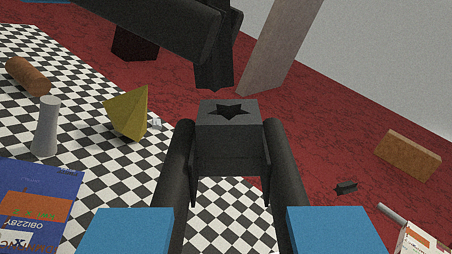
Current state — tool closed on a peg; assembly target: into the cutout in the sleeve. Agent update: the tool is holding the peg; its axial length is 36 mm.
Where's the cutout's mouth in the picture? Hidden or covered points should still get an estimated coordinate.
(228, 110)
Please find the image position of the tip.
(215, 85)
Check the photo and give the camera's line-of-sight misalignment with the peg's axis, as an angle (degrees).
68
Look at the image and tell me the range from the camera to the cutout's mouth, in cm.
12.6 cm
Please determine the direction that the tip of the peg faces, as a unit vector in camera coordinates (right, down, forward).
[0.06, 0.87, 0.49]
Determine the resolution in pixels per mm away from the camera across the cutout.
1.0
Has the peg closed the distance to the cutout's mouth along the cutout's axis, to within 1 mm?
no
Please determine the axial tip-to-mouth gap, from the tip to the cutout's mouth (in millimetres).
9.9
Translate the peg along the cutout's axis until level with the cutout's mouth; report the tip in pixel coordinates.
(215, 108)
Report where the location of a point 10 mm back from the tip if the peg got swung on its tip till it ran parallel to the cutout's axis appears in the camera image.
(214, 60)
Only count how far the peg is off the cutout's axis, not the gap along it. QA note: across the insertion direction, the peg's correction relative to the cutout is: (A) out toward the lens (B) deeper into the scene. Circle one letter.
A
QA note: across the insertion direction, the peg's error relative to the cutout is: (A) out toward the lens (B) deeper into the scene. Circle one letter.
B
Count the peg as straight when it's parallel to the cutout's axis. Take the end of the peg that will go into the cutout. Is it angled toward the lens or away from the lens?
Away from the lens
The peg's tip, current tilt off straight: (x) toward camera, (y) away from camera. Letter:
y
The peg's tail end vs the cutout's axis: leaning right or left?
left
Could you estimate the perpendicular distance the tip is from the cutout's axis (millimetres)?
6.1
